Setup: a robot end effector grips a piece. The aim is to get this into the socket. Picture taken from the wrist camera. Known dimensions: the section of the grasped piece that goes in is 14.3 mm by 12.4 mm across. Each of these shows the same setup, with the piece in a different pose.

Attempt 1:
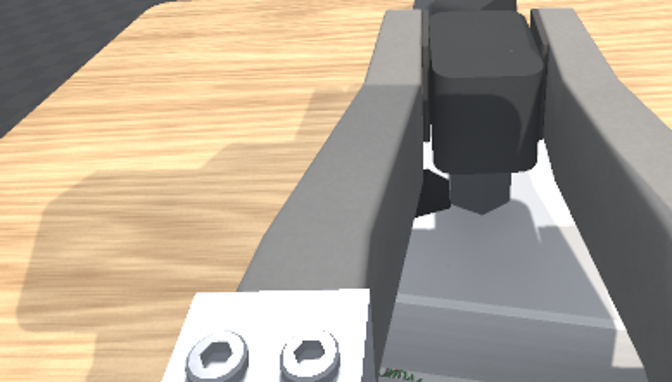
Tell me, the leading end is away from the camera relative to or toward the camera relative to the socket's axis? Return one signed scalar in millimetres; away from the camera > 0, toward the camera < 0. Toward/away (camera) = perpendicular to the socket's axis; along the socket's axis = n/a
-2.4
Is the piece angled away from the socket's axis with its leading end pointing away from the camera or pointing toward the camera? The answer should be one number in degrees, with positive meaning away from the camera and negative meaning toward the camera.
0
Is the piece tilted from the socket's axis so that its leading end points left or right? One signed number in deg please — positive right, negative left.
0
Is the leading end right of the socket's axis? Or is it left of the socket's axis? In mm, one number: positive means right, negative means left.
12.4
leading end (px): (478, 192)
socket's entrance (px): (421, 192)

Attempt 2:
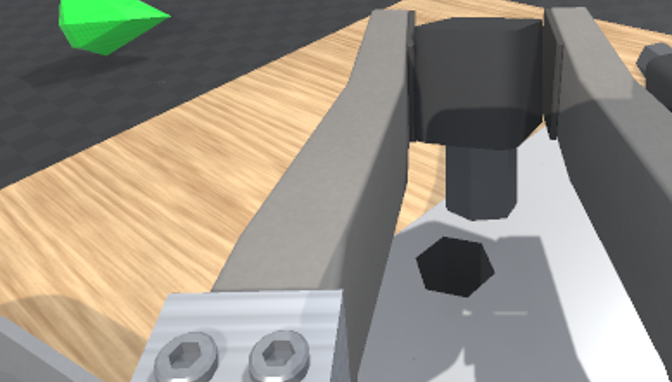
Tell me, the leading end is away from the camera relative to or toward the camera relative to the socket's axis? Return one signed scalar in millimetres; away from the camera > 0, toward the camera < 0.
5.0
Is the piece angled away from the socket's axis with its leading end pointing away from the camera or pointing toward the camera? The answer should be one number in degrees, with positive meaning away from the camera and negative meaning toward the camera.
-21
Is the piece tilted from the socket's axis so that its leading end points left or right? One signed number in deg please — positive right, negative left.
1
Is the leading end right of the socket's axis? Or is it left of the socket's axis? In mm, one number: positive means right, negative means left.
5.2
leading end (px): (482, 208)
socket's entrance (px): (454, 265)

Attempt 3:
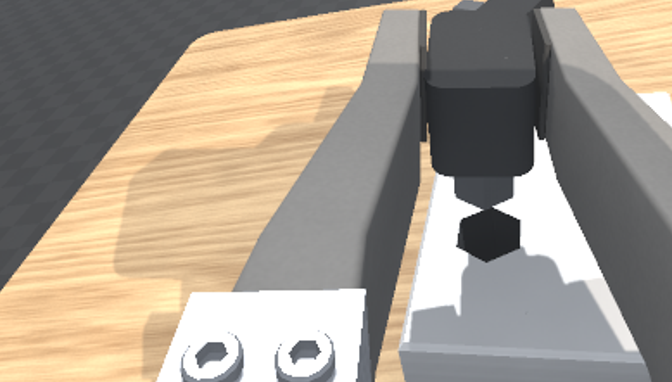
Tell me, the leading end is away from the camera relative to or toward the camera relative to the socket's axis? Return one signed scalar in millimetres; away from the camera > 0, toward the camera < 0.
1.6
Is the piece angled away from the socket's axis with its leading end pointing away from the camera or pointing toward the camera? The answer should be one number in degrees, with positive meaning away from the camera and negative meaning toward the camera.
2
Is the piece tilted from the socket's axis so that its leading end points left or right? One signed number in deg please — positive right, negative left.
-4
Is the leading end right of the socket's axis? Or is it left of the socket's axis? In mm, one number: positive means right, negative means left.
0.2
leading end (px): (484, 186)
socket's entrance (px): (489, 233)

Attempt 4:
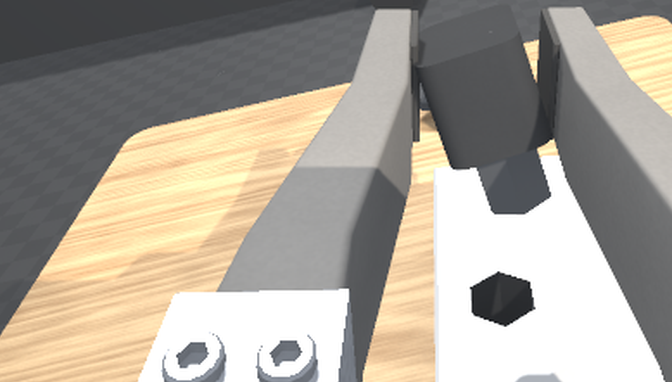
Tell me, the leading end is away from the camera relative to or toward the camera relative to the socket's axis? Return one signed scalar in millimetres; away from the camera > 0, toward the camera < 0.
-3.8
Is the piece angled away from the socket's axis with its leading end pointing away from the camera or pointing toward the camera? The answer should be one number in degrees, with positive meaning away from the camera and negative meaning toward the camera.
-7
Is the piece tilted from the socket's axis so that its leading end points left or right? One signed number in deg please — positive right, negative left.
13
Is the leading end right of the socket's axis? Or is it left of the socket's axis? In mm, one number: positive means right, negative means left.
5.8
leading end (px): (520, 196)
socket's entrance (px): (501, 297)

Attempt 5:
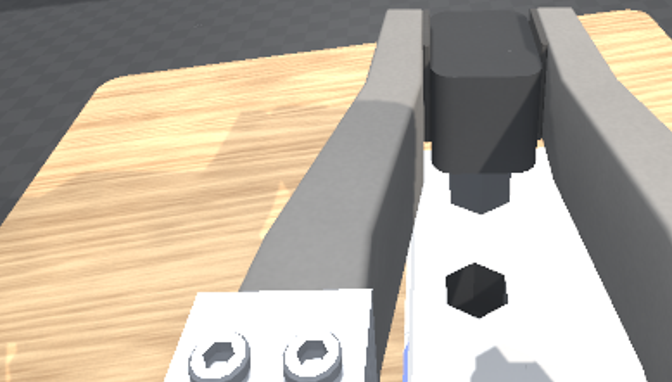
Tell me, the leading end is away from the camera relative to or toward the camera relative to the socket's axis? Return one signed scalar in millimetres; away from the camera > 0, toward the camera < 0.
0.0
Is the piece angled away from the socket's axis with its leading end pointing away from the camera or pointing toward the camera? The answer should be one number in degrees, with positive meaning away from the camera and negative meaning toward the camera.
0
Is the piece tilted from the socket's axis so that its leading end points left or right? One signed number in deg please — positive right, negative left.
0
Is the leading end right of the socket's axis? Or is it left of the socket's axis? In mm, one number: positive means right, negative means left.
0.0
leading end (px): (478, 192)
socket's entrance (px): (476, 289)

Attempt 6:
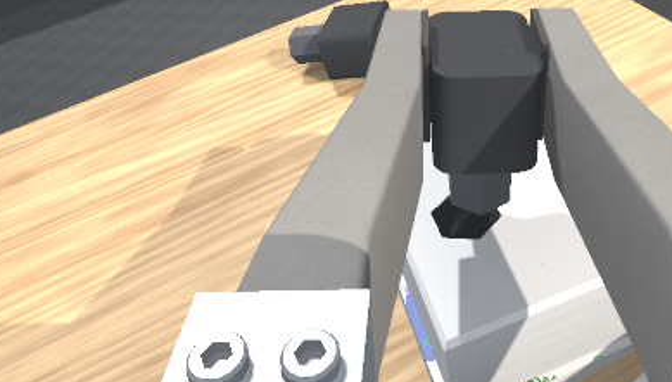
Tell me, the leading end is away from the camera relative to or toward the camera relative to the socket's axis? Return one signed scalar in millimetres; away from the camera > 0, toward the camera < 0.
-2.3
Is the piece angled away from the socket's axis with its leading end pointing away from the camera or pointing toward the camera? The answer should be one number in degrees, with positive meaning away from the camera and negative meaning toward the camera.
-2
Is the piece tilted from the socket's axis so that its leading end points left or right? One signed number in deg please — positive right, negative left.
-7
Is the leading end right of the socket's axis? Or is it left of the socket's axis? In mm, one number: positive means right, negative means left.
3.4
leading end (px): (478, 192)
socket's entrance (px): (465, 214)

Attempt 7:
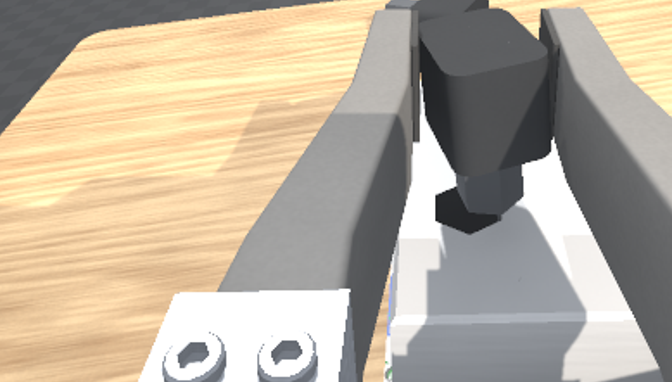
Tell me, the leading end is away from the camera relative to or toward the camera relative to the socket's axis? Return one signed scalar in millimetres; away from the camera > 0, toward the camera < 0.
-0.6
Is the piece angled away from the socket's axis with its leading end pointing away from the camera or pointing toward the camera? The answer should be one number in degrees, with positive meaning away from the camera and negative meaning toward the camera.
-2
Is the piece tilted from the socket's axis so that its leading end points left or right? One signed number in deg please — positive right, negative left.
5
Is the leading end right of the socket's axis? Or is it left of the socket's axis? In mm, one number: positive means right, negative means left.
4.8
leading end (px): (490, 195)
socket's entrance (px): (467, 207)

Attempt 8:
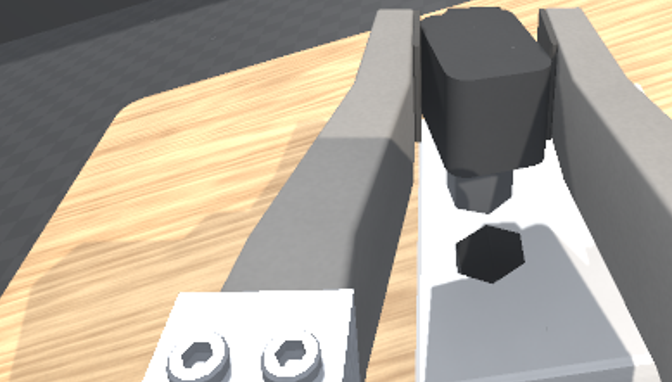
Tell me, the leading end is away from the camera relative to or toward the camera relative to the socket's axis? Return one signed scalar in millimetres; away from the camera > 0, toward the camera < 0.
8.4
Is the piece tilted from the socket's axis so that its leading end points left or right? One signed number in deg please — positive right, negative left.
-10
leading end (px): (478, 192)
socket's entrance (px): (489, 252)
